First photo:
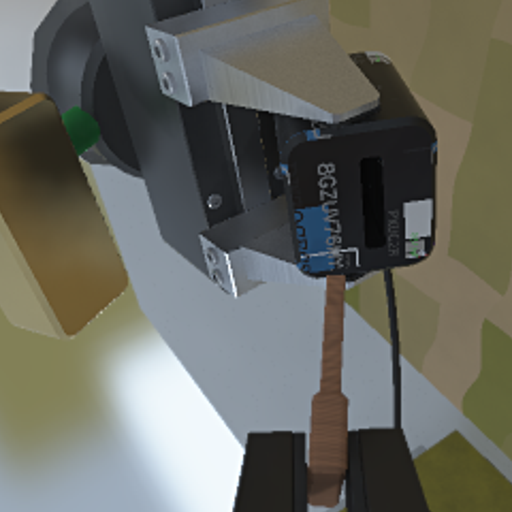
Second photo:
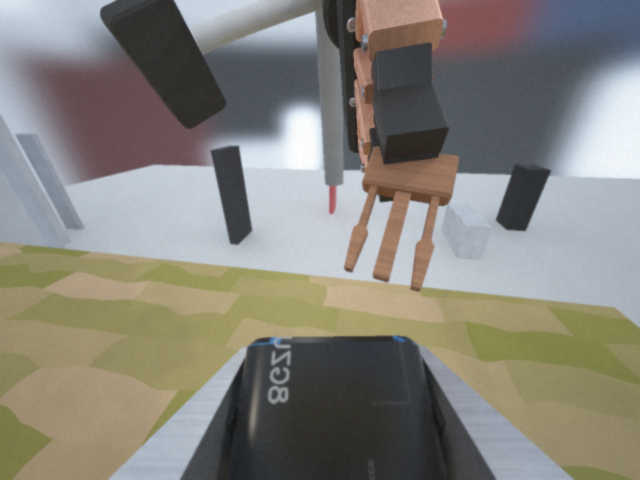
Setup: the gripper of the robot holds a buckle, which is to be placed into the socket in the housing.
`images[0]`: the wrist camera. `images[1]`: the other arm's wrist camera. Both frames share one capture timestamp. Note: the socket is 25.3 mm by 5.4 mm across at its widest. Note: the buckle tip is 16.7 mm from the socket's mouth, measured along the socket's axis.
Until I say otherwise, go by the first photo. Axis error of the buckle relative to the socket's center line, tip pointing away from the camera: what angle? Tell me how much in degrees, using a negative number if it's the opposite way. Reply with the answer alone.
-19

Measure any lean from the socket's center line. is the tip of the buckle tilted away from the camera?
no

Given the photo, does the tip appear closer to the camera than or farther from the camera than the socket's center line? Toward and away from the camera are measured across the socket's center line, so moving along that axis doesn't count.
farther

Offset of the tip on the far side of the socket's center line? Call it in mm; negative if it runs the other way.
12

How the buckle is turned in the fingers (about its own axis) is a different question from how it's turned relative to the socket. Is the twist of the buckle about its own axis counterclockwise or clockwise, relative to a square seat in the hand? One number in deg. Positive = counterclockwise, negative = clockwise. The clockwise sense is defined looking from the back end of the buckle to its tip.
-1

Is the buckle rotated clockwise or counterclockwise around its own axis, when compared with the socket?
clockwise

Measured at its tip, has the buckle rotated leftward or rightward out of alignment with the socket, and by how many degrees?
Rightward, 14°

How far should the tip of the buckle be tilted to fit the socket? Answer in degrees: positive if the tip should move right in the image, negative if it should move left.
-14°

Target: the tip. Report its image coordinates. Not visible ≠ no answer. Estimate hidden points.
(334, 300)

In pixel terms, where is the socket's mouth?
(373, 204)

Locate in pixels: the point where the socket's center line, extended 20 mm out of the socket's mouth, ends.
(389, 248)

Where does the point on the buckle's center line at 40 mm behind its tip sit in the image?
(325, 463)

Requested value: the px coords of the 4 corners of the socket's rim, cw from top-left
(359, 158), (382, 155), (386, 246), (365, 249)

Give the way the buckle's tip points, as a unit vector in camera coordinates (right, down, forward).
[0.06, -0.87, 0.49]

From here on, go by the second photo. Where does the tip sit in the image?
(380, 279)

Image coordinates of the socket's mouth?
(331, 350)

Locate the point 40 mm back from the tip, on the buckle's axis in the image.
(410, 169)

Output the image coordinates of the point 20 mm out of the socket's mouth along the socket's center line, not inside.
(329, 287)

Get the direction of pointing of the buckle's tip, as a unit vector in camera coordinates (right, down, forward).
[-0.34, 0.88, -0.33]

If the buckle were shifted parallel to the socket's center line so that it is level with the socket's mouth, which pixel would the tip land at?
(389, 341)

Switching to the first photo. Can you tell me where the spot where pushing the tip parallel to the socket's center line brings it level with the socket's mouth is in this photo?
(326, 262)

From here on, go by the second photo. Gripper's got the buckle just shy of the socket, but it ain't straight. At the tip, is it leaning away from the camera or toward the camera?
Away

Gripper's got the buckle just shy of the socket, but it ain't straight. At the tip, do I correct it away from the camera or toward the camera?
Toward
